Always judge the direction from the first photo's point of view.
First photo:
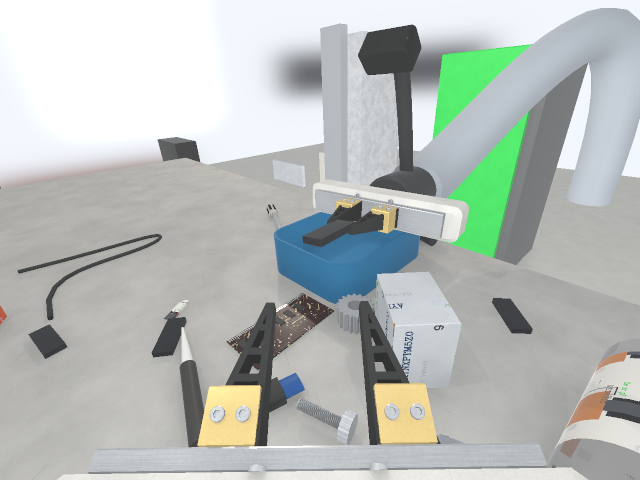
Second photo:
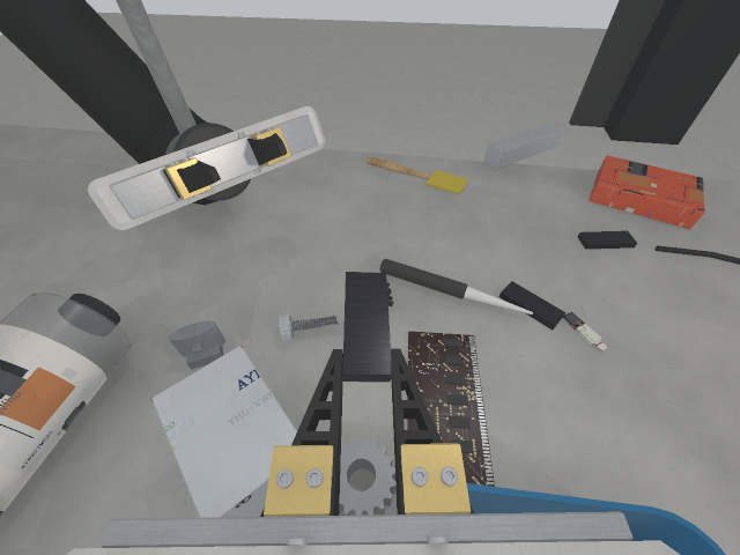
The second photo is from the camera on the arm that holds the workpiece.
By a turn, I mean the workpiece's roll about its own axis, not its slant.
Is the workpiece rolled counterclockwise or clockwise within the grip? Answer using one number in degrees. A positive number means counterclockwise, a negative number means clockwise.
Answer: 5.0
